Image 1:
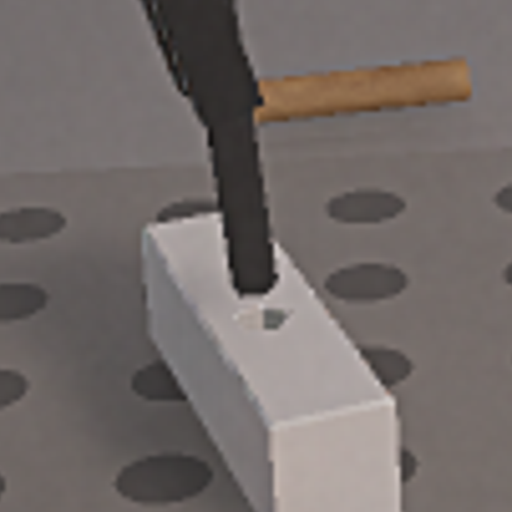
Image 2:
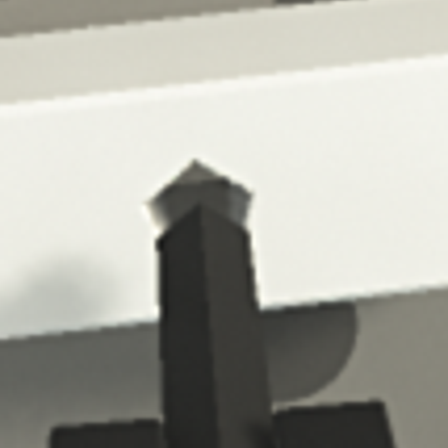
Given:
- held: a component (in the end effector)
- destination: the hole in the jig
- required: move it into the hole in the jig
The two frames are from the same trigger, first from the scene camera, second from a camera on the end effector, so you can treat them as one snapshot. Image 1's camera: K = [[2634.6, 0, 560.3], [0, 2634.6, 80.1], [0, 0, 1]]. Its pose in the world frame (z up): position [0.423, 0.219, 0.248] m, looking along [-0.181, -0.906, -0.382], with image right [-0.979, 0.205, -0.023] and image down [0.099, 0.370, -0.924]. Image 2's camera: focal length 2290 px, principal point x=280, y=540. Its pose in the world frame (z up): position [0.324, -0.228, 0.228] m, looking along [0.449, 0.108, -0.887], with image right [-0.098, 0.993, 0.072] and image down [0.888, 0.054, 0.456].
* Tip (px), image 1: x=254, y=287
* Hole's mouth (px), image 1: x=261, y=318
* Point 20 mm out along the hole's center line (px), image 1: x=253, y=219
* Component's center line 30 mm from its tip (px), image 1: x=231, y=137
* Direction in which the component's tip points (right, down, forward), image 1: [0.10, 0.91, 0.39]
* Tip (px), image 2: x=203, y=248
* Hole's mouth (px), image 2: x=200, y=216
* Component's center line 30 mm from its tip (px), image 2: x=216, y=403
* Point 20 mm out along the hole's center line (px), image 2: x=210, y=293
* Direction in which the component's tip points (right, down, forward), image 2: [-0.06, -0.52, 0.85]
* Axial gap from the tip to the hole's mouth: 0.007 m
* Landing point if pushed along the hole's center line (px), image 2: x=200, y=223
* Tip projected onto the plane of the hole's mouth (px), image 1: x=257, y=319
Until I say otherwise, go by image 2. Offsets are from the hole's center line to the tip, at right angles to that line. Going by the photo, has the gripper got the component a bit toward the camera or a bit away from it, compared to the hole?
A bit away from the camera, 1 mm.
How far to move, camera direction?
1 mm toward the camera.
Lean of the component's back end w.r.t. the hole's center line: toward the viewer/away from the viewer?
Away
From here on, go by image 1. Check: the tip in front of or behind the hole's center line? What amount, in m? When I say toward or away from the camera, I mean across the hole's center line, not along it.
0.000 m
